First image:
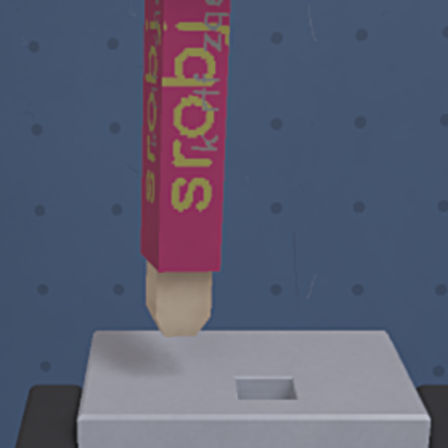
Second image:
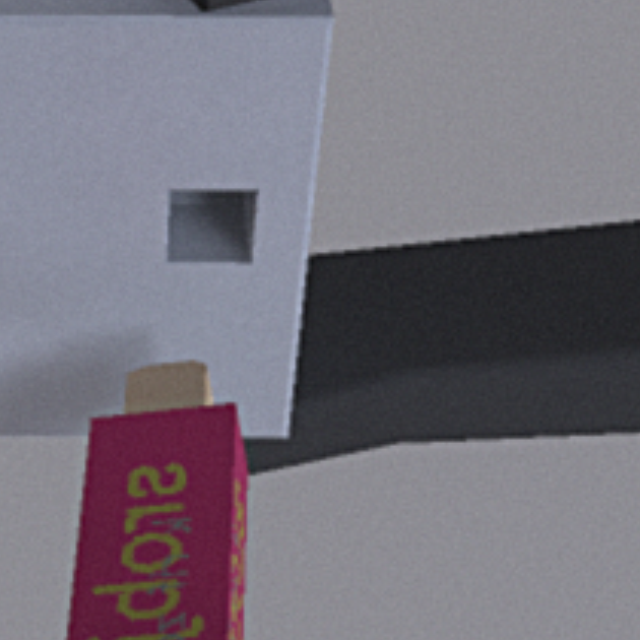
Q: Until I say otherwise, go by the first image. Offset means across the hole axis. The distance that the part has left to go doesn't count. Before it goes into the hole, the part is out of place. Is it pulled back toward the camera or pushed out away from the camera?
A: Pushed out

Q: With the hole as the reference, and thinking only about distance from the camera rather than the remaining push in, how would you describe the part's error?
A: Further from the camera than the target

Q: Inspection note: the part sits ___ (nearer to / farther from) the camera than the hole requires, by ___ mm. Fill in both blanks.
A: Farther from, 1.9 mm

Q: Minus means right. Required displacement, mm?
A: -9.4 mm

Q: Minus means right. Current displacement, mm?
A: 9.4 mm

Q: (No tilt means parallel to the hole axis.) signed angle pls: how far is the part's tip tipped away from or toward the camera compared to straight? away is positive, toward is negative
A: -5°
